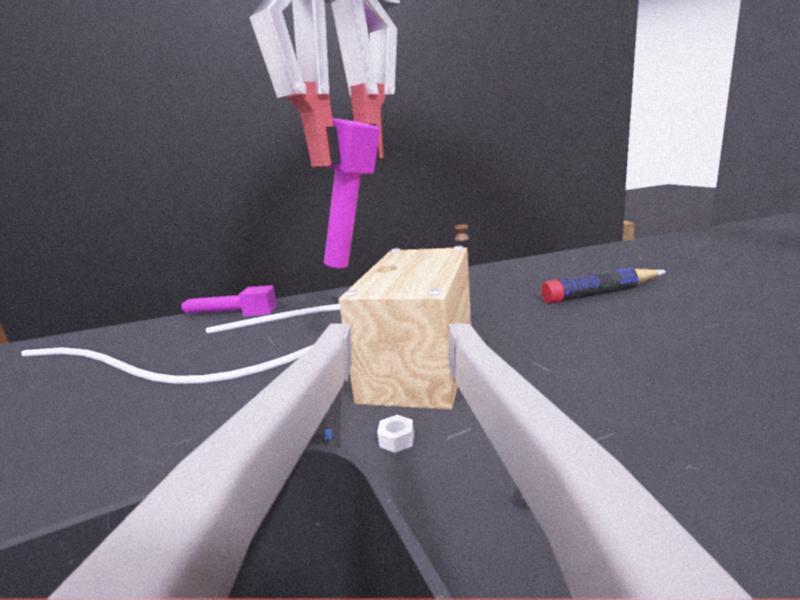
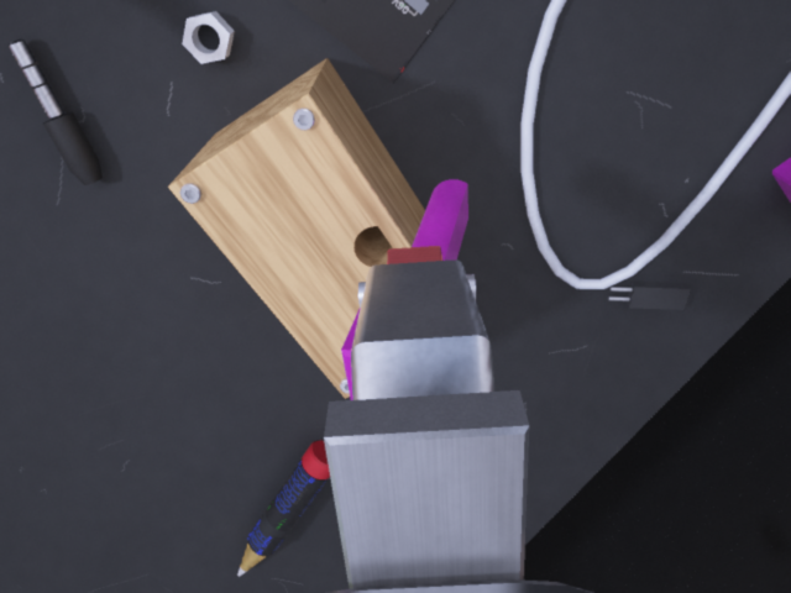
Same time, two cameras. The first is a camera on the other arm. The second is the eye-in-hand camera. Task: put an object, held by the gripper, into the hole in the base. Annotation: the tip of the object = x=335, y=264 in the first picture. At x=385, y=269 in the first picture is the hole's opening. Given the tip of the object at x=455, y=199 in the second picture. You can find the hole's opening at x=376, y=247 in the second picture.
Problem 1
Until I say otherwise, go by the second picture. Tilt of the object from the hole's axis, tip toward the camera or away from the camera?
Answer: Toward
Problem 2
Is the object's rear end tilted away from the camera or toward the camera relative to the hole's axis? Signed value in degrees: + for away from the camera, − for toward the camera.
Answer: 8
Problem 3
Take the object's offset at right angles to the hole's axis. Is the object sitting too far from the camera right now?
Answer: No
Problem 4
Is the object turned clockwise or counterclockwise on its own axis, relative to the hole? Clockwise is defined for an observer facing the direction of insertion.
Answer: Clockwise
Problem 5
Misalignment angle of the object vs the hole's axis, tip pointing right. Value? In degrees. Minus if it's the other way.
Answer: 14
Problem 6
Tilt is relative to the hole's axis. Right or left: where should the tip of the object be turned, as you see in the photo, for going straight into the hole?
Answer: left
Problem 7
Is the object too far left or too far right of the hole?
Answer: right
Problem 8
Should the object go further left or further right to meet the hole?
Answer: left
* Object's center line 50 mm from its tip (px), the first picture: x=346, y=186
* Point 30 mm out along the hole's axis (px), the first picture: x=379, y=221
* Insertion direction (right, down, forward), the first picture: [0.10, 0.94, 0.33]
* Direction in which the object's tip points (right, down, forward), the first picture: [-0.18, 0.91, 0.39]
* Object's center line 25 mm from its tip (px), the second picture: x=441, y=241
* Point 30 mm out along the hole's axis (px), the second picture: x=374, y=289
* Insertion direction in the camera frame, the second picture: [0.00, -0.49, 0.87]
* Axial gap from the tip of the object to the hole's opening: 5 mm
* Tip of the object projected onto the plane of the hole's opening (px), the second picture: x=453, y=194
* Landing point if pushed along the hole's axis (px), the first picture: x=337, y=271
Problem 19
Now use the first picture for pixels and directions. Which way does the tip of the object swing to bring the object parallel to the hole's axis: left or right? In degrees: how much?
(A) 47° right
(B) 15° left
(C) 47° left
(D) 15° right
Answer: D
